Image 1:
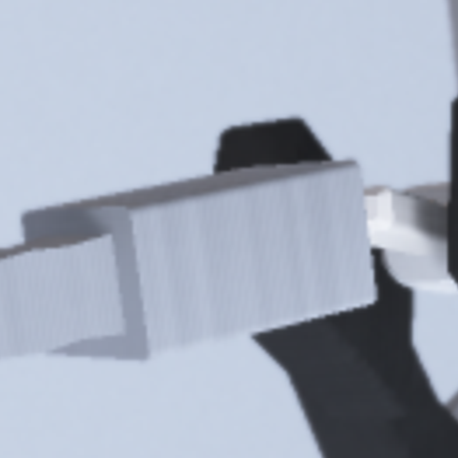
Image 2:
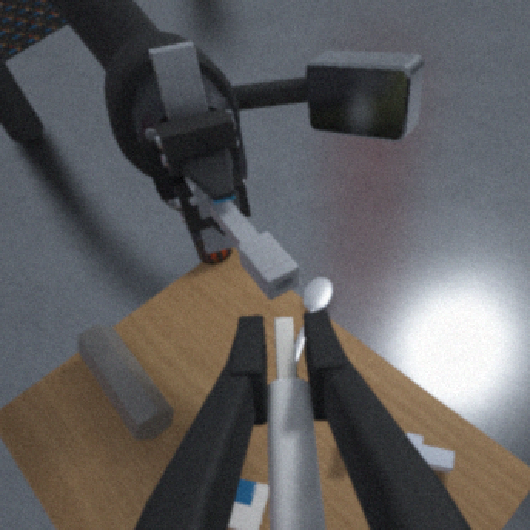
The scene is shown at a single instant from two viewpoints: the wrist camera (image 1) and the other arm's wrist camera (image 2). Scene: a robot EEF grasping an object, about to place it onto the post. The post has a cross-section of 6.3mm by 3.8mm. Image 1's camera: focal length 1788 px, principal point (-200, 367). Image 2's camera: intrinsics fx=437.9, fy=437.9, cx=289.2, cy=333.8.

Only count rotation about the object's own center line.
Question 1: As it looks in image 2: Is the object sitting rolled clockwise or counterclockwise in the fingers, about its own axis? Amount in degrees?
Counterclockwise, 3°
